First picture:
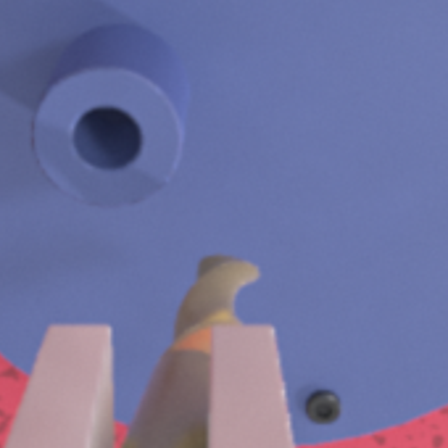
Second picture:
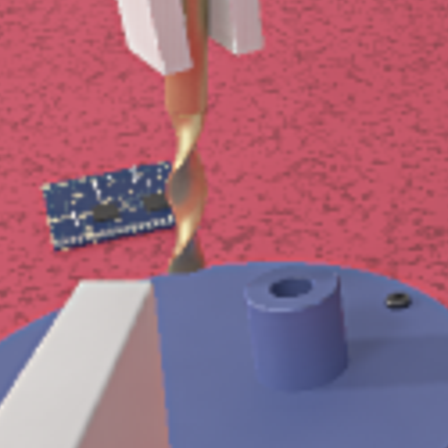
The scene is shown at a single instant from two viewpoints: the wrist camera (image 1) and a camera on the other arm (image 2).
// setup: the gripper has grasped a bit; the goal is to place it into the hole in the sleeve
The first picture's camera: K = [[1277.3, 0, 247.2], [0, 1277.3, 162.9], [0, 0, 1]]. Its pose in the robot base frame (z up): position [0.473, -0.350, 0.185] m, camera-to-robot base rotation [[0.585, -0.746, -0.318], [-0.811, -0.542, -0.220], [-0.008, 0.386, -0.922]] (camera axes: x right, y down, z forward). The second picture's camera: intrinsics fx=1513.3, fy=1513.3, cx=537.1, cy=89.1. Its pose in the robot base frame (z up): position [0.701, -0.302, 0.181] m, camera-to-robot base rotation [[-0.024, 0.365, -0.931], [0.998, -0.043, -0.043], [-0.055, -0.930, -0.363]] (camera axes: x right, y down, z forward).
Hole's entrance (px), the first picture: (106, 139)
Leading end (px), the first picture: (228, 269)
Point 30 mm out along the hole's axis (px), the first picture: (77, 235)
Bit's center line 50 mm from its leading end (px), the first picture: (177, 420)
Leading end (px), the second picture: (186, 268)
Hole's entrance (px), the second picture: (292, 286)
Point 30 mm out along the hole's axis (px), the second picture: (276, 161)
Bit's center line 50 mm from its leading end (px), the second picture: (187, 67)
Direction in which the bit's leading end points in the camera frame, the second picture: [-0.10, 0.89, 0.44]
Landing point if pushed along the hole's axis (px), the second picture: (188, 278)
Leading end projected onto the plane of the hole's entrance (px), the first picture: (229, 260)
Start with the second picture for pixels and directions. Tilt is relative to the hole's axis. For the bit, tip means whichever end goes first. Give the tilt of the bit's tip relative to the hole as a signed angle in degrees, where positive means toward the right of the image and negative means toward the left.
-8°
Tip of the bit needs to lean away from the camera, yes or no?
No
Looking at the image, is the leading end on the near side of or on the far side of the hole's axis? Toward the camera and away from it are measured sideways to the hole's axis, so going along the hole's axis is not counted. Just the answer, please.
Far side
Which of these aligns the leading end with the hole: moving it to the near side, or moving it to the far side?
Near side
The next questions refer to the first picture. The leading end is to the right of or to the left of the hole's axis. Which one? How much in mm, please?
Right, 19.5 mm
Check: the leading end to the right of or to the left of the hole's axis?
Right
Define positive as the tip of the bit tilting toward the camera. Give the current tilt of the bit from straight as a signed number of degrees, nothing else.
-8
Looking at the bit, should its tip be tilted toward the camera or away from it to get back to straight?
toward
